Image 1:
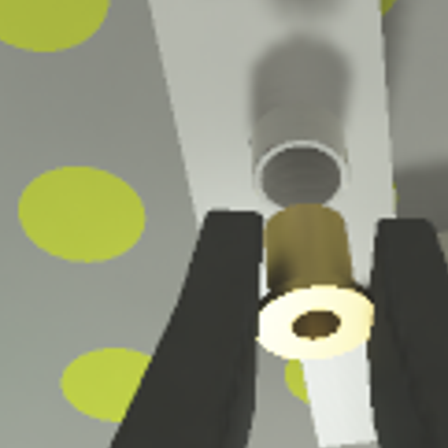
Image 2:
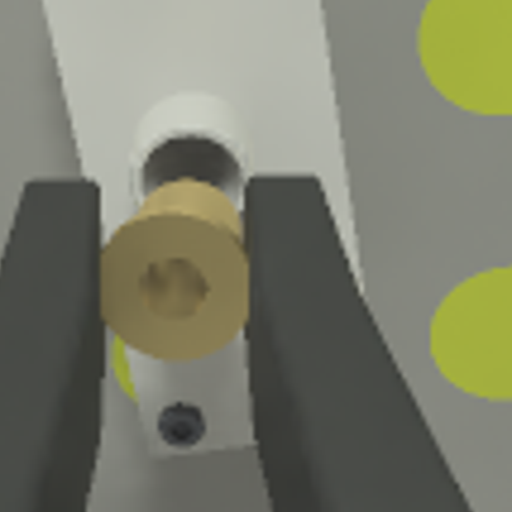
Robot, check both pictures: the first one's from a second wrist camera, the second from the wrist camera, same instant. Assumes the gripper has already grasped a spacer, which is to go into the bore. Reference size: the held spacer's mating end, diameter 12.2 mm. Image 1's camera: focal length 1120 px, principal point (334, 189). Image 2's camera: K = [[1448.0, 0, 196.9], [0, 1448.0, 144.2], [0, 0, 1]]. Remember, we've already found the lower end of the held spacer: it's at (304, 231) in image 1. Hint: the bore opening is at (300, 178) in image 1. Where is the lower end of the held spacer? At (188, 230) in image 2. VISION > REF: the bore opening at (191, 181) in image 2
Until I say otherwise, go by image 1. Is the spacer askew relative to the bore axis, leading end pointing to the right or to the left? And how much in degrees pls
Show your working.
Leading end at (304, 231)
10 mm back along its center line: (311, 286)
If it were straight, that would be at (307, 279)
The difference has a component of 3.2 px to the right
At about 7.25 px/mm, that's 3.2 / 7.25 = 0.4 mm
Its tail end leans asin(0.4 / 10) = 2° that way, so its leading end points to the left
=> left, 2°

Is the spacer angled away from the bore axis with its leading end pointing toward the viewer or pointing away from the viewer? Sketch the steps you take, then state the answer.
If it were straight, the spacer would be seen about 41° from end-on
It's seen about 50° from end-on
Its tail end leans 50 - 41 = 9° away from the viewer, so its leading end points toward the viewer
=> toward
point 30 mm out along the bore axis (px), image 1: (310, 319)
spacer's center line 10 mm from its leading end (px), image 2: (179, 264)
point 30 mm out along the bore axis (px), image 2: (183, 315)
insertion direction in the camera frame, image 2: [0.02, -0.44, 0.90]
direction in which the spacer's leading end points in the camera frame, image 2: [0.08, -0.30, 0.95]
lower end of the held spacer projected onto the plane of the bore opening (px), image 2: (191, 181)
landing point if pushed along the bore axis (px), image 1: (301, 179)
